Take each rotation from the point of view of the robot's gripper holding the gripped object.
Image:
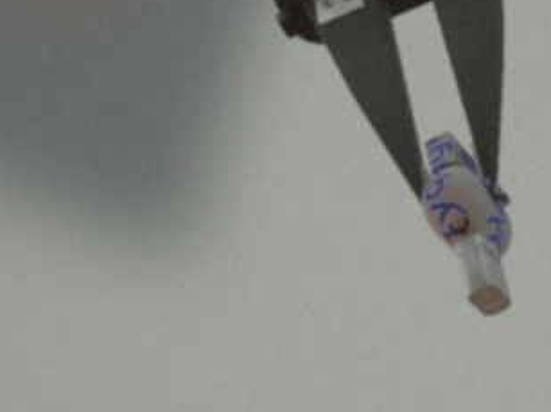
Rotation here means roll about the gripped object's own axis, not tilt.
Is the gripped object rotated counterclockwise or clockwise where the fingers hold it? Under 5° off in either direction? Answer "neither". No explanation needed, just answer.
Clockwise
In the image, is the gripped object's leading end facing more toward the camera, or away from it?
Toward
